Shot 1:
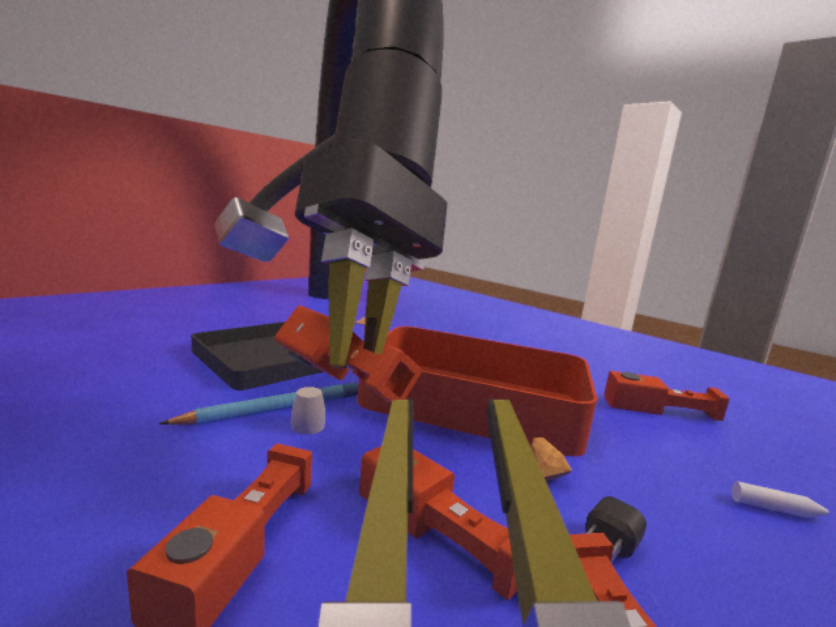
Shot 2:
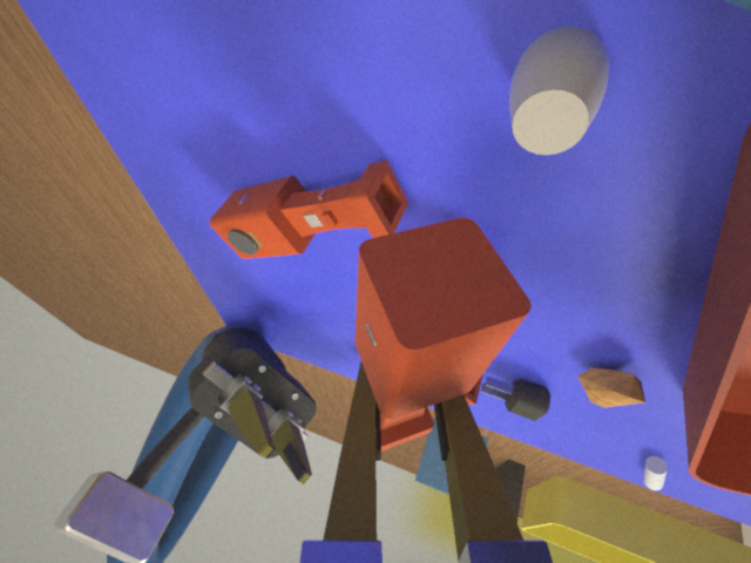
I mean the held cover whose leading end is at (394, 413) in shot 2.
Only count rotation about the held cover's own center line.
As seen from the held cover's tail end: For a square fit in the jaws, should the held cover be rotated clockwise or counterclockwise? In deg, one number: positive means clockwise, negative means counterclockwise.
19.8
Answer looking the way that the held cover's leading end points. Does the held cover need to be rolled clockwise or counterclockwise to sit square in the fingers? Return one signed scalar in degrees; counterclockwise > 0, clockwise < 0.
-19.8
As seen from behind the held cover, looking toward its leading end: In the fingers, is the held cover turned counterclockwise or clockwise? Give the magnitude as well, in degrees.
19.8° counterclockwise
